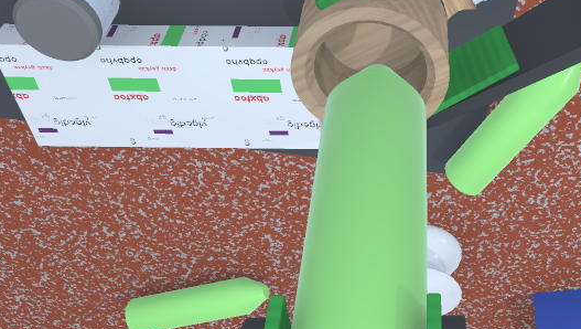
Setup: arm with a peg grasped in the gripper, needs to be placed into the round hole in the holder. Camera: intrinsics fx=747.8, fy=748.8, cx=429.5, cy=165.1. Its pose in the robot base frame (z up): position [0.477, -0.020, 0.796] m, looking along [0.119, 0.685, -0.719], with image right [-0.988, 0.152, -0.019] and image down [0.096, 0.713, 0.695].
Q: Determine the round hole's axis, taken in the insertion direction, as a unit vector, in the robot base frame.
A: [0.03, 0.01, -1.00]

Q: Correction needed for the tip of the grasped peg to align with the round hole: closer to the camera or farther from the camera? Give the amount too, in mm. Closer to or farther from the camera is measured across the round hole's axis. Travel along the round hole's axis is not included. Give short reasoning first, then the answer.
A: Tip at (378, 77), round hole at (370, 76)
Gap along the axis ≈ 1.2 mm
Pushed straight in, it lands at (378, 74)
Its miss has a component of 2.3 px closer to the camera
Scale that way ≈ 3.35 px/mm
Offset = 2.3 / 3.35 = 0.7 mm
Answer: farther, 0.7 mm

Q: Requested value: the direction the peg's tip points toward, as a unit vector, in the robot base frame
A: [0.03, 0.01, -1.00]

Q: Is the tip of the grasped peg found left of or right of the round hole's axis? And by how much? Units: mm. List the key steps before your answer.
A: Tip at (378, 77), round hole at (370, 76)
Gap along the axis ≈ 1.2 mm
Pushed straight in, it lands at (378, 74)
Its miss has a component of 8.1 px right
Scale that way ≈ 4.14 px/mm
Offset = 8.1 / 4.14 = 2.0 mm
Answer: right, 2.0 mm

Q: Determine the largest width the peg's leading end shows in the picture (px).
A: 33 px

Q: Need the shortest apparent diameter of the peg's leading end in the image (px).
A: 27 px

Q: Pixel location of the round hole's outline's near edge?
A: (373, 28)

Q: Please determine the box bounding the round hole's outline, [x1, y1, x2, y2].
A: [313, 28, 426, 120]

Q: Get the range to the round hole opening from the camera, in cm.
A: 18.3 cm

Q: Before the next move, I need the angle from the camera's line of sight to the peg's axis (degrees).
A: 37°

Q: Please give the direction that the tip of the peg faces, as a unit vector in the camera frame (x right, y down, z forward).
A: [-0.01, -0.68, 0.73]

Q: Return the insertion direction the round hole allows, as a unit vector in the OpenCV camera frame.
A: [-0.01, -0.68, 0.73]

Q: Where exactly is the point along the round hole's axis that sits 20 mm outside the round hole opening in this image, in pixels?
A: (365, 130)

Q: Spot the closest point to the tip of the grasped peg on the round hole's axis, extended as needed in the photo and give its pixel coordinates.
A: (370, 79)

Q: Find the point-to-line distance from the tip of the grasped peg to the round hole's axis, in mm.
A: 2.1 mm
